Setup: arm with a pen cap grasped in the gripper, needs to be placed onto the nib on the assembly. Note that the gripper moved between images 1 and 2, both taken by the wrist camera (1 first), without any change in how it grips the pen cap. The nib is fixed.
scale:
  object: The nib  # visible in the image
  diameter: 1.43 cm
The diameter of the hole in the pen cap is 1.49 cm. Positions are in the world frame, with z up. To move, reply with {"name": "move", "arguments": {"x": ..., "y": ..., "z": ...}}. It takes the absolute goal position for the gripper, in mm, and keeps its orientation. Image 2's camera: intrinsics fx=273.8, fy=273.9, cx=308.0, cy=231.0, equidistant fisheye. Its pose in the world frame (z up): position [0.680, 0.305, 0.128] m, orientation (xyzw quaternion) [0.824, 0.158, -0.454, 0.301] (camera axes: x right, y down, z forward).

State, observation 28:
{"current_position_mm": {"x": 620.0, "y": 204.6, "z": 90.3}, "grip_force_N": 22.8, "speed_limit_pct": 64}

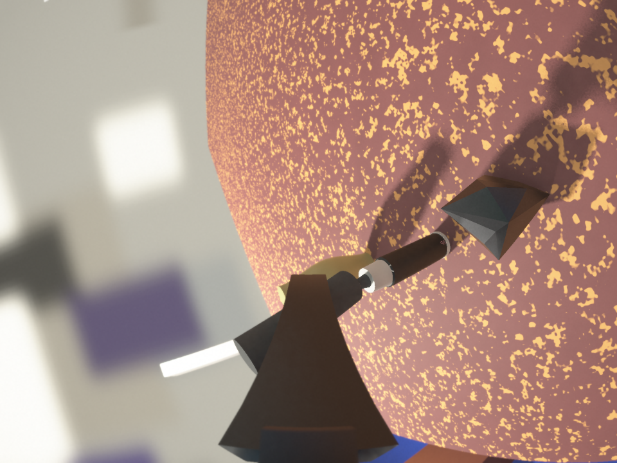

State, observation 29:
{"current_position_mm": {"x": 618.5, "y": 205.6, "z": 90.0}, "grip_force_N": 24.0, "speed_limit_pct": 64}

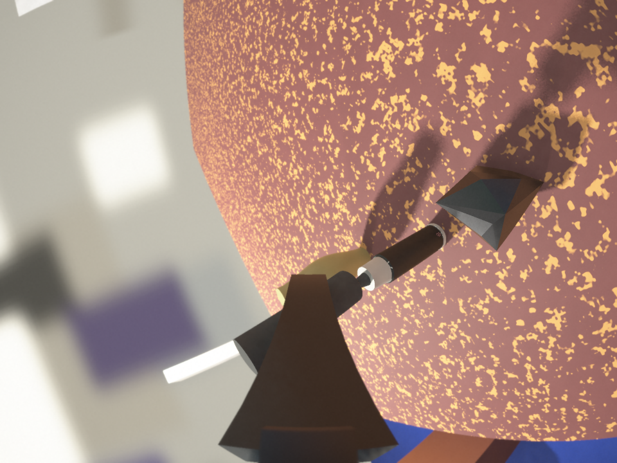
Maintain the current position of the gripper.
{"name": "move", "arguments": {"x": 618.5, "y": 205.6, "z": 90.0}}
